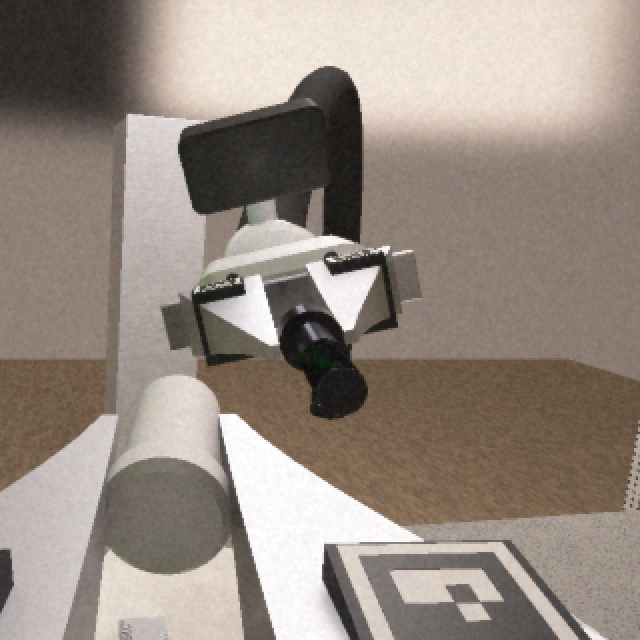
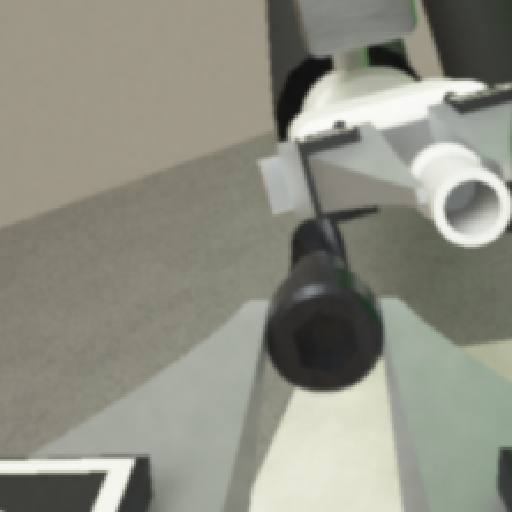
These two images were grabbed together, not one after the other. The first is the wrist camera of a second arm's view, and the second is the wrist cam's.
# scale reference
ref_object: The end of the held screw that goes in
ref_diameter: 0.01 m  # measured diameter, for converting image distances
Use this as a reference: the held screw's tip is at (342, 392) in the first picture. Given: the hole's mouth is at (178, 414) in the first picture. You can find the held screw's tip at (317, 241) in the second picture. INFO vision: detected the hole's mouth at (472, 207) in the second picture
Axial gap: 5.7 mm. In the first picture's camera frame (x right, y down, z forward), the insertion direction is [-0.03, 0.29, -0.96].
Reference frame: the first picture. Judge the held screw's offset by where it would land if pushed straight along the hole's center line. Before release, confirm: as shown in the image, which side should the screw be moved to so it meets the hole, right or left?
Left
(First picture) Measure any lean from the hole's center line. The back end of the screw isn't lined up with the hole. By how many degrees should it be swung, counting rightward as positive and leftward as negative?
+2°
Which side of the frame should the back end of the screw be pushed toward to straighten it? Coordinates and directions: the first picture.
Right
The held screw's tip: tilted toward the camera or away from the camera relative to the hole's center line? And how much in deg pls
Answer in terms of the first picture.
toward, 3 degrees
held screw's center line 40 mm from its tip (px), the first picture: (309, 337)
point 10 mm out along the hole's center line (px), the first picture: (181, 392)
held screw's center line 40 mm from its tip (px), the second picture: (324, 328)
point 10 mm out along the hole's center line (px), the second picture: (483, 218)
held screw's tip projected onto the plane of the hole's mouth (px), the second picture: (317, 234)
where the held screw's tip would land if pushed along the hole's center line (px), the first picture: (348, 405)
